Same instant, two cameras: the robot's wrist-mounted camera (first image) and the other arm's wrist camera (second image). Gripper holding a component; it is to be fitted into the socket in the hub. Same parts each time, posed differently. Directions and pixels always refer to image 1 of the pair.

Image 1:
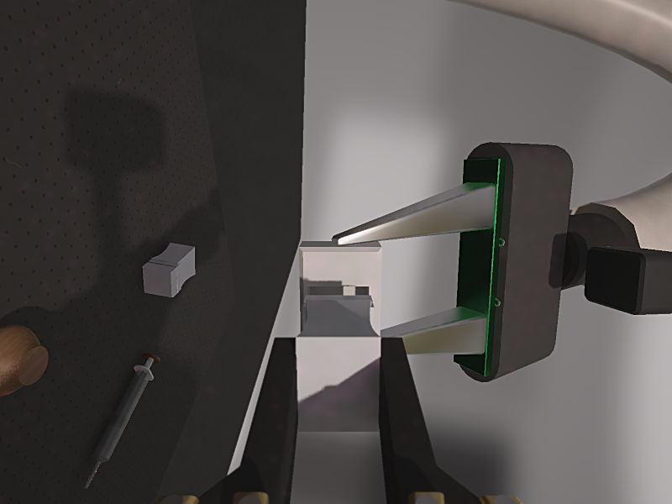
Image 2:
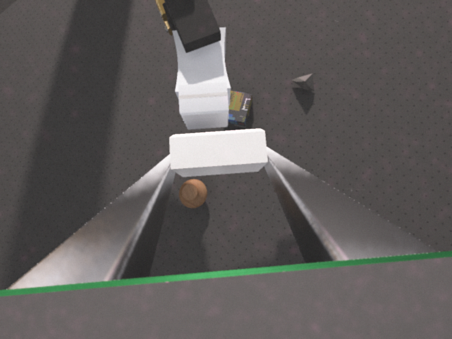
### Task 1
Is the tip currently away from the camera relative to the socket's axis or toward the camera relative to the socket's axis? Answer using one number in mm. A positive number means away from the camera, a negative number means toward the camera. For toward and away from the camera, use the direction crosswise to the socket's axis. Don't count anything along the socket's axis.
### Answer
0.0

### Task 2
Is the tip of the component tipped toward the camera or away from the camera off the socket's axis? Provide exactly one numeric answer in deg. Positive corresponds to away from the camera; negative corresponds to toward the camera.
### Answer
0.0

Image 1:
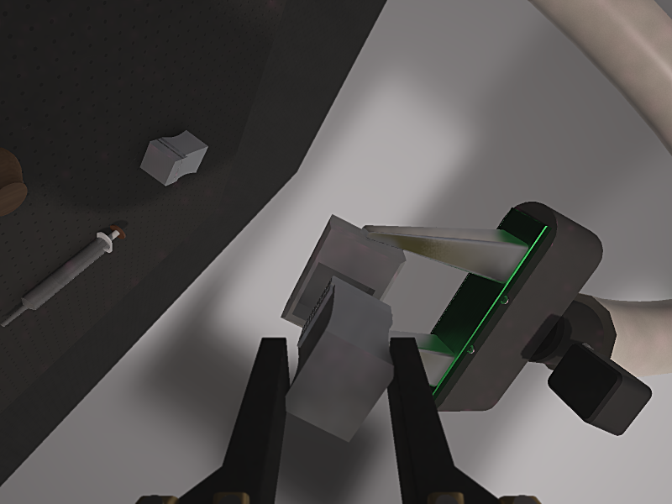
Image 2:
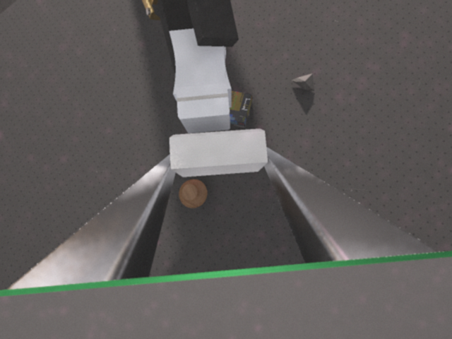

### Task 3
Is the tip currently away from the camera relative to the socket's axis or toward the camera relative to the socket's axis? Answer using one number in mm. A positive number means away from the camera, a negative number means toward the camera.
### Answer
1.8

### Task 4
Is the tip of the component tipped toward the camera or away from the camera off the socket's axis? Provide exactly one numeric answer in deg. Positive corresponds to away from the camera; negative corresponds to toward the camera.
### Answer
-0.6

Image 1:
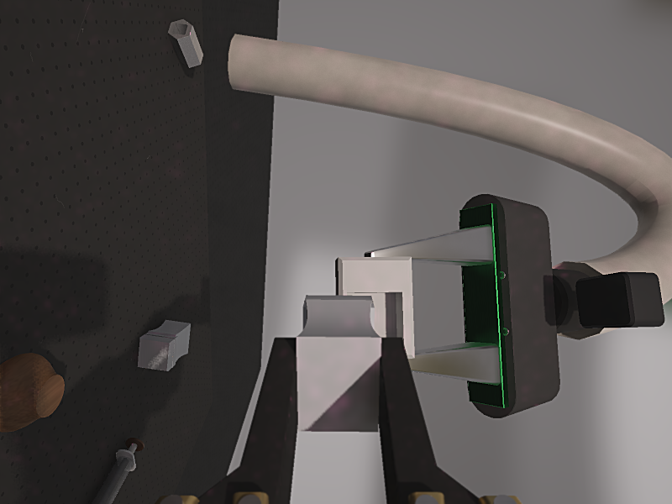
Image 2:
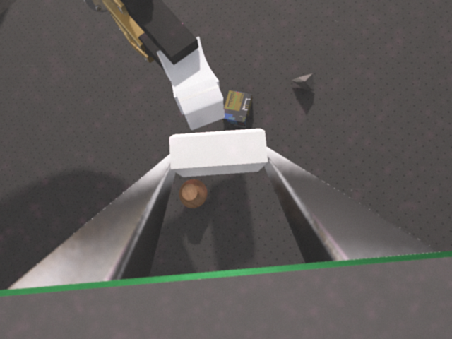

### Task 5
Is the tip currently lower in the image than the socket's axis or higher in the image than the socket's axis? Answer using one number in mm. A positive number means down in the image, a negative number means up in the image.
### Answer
0.9

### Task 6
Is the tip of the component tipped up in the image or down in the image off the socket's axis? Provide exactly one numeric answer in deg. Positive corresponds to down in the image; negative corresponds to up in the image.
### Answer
-17.6
